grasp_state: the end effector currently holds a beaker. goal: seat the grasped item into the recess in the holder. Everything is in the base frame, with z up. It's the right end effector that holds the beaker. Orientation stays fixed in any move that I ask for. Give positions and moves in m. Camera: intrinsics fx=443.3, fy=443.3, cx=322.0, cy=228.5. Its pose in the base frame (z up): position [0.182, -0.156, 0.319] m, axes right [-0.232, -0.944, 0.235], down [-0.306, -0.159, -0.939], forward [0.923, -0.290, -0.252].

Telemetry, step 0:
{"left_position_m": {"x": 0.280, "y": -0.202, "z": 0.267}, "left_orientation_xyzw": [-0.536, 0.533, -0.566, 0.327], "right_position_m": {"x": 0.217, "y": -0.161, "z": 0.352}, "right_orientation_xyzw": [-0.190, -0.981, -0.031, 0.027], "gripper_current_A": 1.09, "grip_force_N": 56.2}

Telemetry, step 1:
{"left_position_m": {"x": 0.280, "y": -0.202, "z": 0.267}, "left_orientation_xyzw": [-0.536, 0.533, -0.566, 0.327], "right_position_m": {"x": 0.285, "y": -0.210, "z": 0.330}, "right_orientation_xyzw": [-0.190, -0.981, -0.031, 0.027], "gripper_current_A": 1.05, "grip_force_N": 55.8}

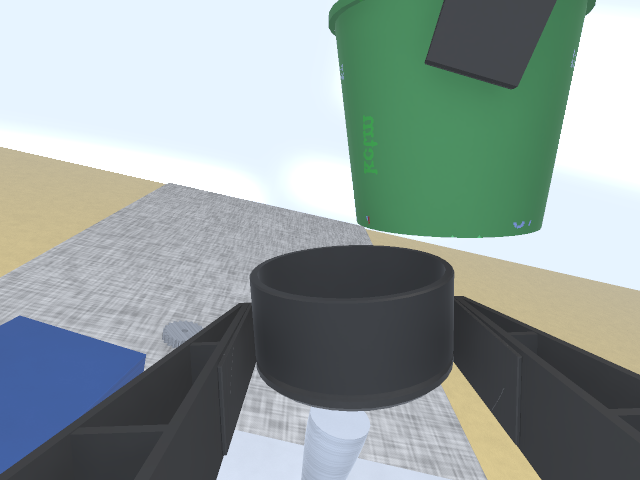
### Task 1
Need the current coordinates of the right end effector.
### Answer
{"x": 0.285, "y": -0.210, "z": 0.330}

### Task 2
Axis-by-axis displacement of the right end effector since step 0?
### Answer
{"x": 0.068, "y": -0.049, "z": -0.022}

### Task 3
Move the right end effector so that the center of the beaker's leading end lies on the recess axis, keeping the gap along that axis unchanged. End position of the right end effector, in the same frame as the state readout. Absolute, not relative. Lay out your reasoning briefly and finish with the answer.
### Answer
Now at {"x": 0.285, "y": -0.210, "z": 0.330}
Move by {"x": 0.006, "y": 0.023, "z": -0.007}
x: 0.285 + 0.006 = 0.291
y: -0.210 + 0.023 = -0.187
z: 0.330 - 0.007 = 0.323
Answer: {"x": 0.291, "y": -0.187, "z": 0.323}

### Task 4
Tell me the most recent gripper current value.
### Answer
1.05 A
